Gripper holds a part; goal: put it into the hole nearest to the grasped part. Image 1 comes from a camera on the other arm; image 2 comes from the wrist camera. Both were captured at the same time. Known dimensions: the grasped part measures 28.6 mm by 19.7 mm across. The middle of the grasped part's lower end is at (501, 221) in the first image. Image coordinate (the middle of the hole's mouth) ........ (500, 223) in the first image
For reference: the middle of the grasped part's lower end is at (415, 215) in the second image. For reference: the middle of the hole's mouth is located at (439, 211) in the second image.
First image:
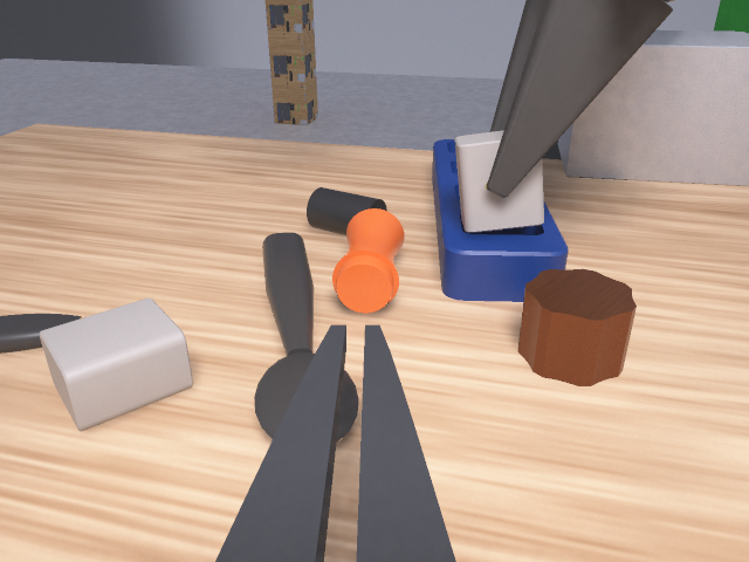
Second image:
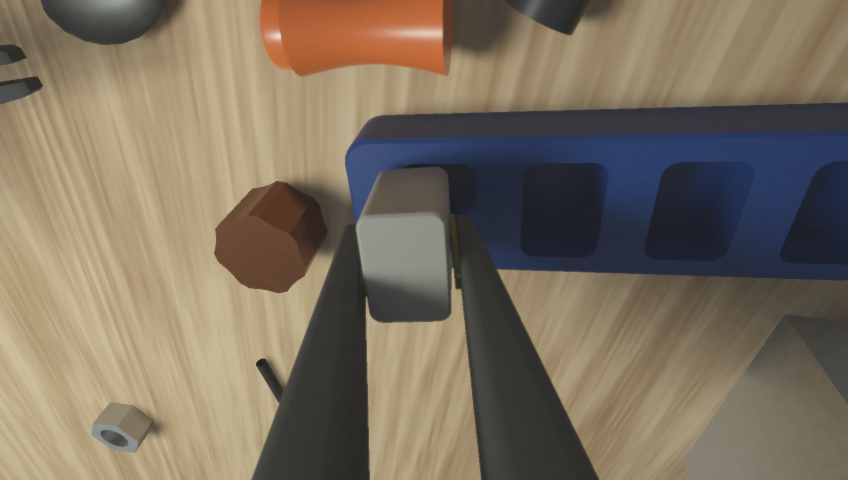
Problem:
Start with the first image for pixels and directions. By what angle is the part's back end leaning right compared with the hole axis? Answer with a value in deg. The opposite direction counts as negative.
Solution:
-8
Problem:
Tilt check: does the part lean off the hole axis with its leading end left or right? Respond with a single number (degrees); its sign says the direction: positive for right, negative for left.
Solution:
+8
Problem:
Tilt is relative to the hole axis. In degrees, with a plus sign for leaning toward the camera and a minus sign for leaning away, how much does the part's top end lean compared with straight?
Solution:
-5°
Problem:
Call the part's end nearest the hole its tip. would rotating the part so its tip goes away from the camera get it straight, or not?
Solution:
yes
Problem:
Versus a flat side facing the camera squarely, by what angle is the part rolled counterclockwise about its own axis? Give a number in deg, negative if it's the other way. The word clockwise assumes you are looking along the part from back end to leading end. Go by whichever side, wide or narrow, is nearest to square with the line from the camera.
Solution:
+7
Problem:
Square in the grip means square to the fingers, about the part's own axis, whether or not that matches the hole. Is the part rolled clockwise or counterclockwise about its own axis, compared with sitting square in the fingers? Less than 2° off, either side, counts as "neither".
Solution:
neither
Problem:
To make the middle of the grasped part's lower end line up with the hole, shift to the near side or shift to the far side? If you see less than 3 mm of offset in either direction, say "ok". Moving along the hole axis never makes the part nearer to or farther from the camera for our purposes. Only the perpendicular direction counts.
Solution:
Far side
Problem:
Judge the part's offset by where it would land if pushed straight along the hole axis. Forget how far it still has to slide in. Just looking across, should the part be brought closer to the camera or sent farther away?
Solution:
farther away
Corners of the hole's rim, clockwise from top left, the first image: (458, 212), (536, 213), (546, 235), (462, 234)
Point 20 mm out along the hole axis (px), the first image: (505, 172)
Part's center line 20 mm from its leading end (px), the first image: (498, 168)
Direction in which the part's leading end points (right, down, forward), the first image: [0.13, 0.92, 0.36]
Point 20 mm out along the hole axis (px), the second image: (429, 252)
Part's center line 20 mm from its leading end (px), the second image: (409, 248)
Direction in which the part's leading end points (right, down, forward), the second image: [0.06, -0.45, 0.89]
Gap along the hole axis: 3 mm
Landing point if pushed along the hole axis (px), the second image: (417, 209)
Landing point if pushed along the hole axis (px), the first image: (501, 229)
